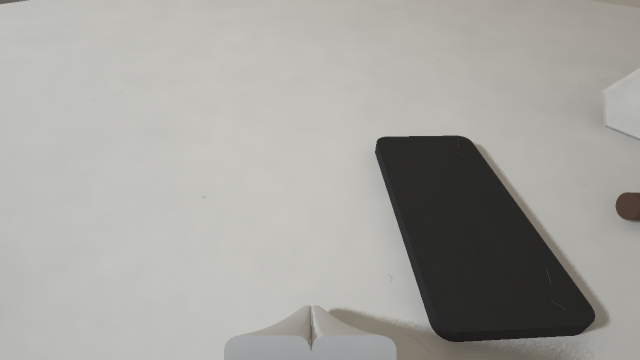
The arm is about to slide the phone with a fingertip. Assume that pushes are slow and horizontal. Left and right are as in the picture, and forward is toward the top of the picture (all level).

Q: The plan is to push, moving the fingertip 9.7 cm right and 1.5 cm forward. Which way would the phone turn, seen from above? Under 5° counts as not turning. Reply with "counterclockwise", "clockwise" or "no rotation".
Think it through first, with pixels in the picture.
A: The push goes from (311, 318) to (518, 290).
In the picture, it goes mostly right.
The center of mass is at (456, 210).
The push's line passes below the center of mass.
Pushing right, below the center of mass, turns it counterclockwise.
Answer: counterclockwise
